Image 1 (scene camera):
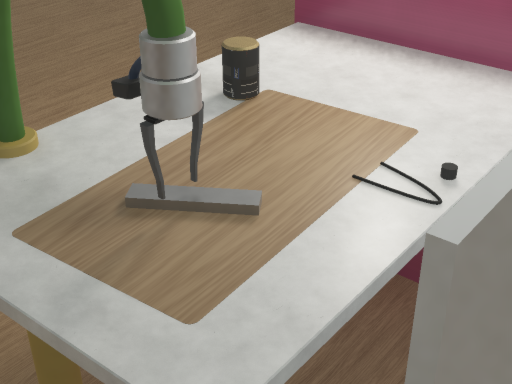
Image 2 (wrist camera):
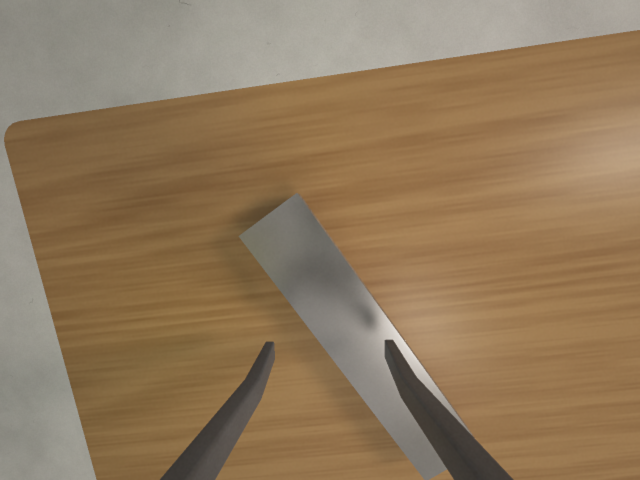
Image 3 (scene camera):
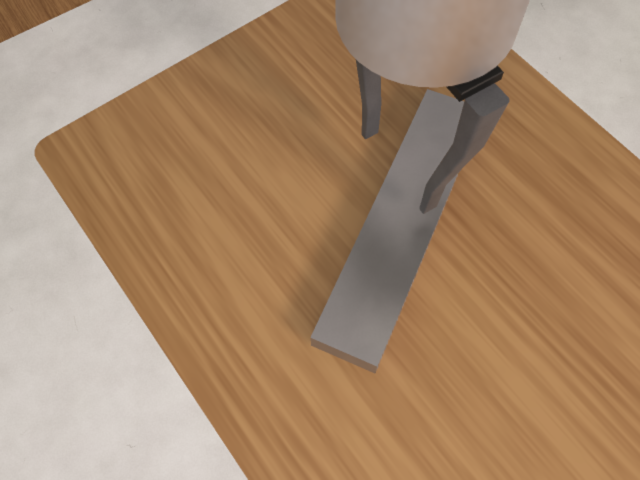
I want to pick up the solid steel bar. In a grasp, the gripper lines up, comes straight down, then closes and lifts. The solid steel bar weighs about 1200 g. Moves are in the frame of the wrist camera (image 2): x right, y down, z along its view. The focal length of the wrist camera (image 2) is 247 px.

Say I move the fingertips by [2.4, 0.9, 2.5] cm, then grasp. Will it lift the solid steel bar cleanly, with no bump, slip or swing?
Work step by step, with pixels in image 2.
Open fingertips: [318, 347] and [411, 345]
Their height above the table: 0.9 cm
Way in: a finger hits the solid steel bar at [415, 359].
Answer: No.
